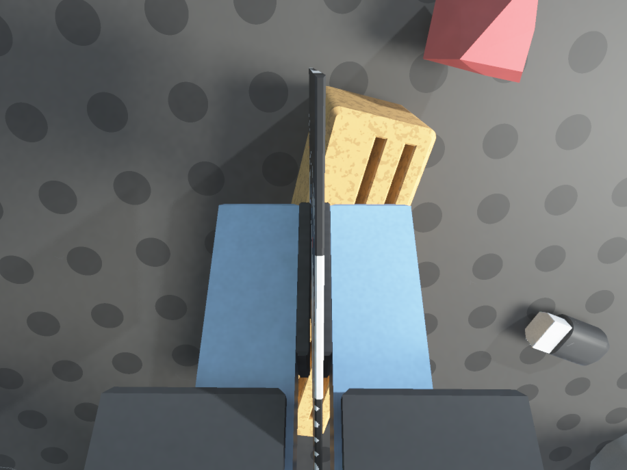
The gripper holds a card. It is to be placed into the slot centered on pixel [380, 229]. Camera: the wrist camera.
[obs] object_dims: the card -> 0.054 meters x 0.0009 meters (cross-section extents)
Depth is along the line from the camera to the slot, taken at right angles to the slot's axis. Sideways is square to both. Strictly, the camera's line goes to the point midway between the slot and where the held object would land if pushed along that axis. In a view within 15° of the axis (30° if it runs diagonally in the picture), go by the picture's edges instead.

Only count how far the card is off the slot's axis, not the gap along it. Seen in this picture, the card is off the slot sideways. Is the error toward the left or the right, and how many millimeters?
Toward the left, 13.5 mm
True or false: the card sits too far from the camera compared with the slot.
False
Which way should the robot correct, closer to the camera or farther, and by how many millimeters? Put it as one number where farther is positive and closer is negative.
+28.5 mm
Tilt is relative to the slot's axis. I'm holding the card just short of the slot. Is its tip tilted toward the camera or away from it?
Away from the camera.
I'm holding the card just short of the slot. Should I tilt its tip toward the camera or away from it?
Toward the camera.
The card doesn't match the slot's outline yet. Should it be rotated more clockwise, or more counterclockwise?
It should be rotated more clockwise.
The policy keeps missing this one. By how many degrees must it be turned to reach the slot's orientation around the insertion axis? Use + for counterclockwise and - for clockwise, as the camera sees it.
-14°
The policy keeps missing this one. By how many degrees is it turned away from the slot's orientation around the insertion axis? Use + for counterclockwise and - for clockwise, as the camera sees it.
14°
